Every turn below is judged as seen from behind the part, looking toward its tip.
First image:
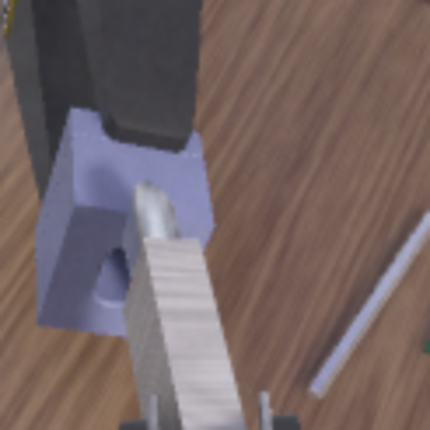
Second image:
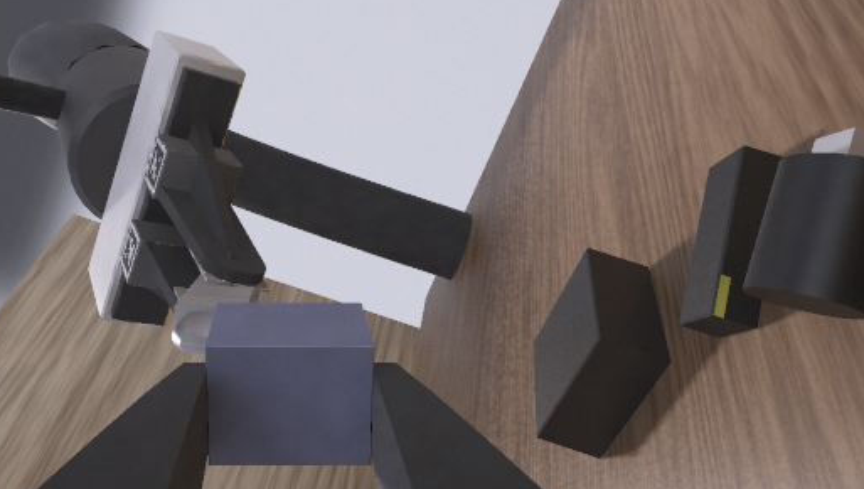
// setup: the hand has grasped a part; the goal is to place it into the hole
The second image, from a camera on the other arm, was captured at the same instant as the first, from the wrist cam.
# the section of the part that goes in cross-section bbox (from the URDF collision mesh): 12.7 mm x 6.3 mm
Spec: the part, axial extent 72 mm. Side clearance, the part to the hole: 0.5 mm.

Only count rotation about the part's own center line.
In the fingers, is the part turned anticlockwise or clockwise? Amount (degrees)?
Clockwise, 15°

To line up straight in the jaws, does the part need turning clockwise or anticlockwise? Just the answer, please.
Anticlockwise

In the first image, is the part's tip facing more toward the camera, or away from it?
Away
